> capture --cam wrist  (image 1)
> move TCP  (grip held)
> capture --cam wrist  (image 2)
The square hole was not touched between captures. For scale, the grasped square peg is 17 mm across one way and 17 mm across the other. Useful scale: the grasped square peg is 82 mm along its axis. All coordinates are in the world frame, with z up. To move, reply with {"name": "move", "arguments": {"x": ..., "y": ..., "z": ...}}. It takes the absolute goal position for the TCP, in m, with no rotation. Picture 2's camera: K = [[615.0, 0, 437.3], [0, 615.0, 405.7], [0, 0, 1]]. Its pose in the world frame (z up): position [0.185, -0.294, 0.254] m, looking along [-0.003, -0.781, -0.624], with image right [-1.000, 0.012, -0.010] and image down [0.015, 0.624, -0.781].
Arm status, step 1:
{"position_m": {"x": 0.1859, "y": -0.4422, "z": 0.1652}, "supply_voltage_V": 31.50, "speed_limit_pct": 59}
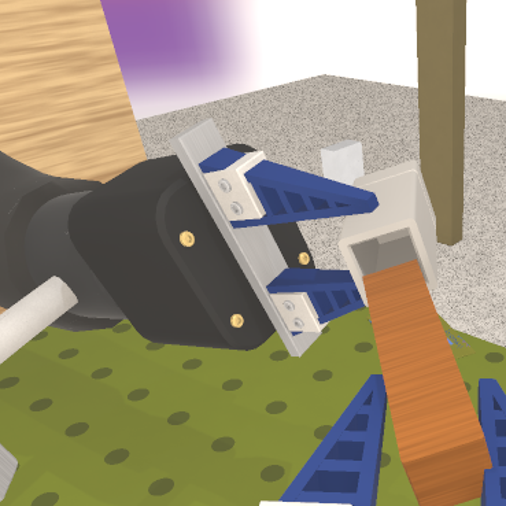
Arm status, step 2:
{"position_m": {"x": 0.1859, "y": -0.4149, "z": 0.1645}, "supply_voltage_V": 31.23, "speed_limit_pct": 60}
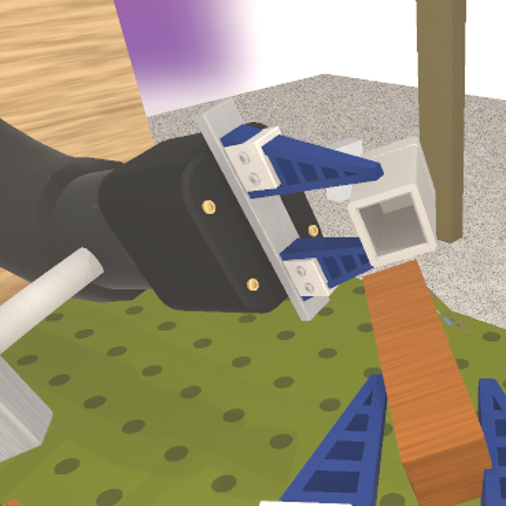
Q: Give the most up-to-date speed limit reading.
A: 60%
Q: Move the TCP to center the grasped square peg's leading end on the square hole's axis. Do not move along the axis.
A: {"name": "move", "arguments": {"x": 0.1881, "y": -0.4147, "z": 0.1721}}
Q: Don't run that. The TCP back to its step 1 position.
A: {"name": "move", "arguments": {"x": 0.1859, "y": -0.4422, "z": 0.1652}}
